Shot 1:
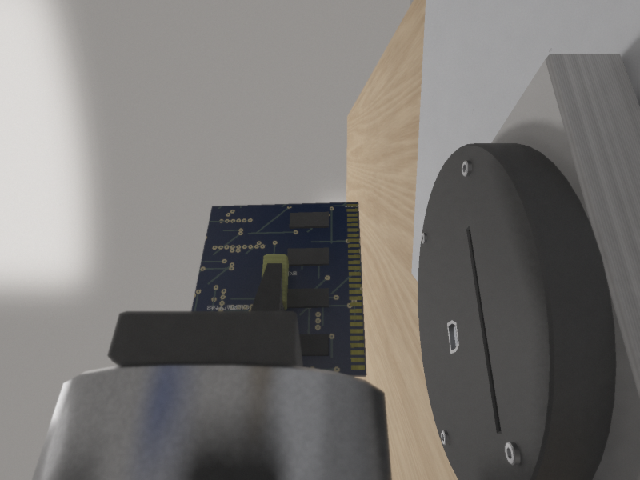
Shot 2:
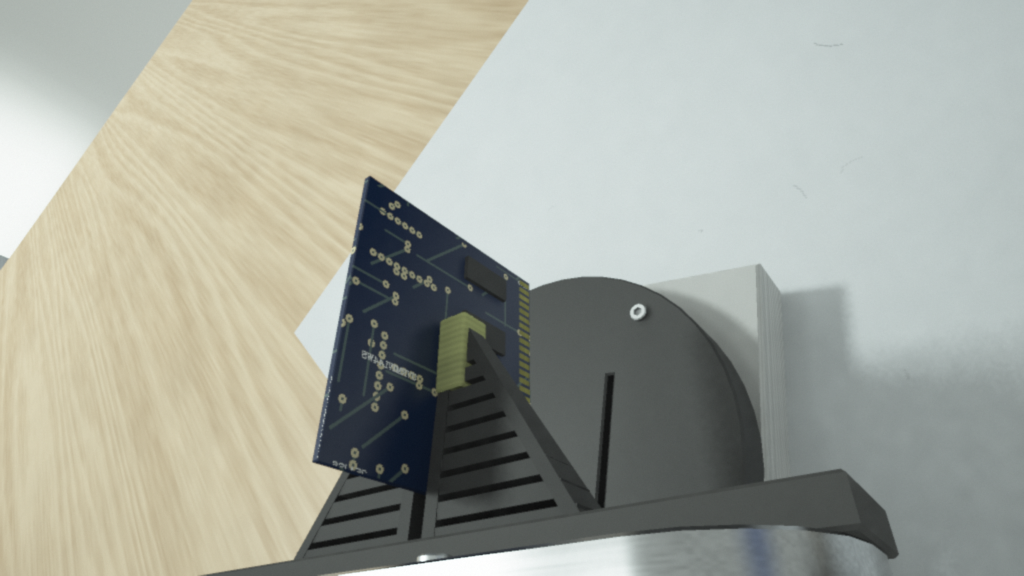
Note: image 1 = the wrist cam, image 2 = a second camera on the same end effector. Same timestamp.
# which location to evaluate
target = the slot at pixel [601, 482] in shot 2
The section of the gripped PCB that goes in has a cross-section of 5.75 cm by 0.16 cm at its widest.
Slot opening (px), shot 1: (482, 320)
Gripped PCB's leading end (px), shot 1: (362, 278)
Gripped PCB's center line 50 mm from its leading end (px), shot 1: (199, 281)
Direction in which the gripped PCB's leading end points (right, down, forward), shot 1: [1.00, -0.02, -0.06]
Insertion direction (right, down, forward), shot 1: [1.00, 0.00, 0.00]
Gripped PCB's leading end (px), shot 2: (528, 391)
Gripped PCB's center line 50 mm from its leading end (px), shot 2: (347, 299)
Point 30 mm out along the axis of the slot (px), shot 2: (533, 452)
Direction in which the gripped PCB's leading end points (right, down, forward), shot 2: [0.65, 0.42, 0.63]
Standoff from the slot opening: 34.0 mm
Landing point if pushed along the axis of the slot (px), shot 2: (603, 433)
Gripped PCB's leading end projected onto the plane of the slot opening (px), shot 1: (474, 278)
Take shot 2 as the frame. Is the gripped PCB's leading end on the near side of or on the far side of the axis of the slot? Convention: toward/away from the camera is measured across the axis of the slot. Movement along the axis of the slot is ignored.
Far side
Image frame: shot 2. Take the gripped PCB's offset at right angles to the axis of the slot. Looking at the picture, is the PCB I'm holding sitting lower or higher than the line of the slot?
higher
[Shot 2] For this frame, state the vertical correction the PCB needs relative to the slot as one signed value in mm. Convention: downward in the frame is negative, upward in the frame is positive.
-11.5 mm
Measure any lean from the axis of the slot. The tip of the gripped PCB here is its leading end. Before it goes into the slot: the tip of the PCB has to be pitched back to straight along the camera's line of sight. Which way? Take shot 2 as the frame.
Away from the lens
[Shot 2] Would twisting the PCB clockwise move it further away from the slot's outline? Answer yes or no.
No
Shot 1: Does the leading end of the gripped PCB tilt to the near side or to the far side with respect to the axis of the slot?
Near side
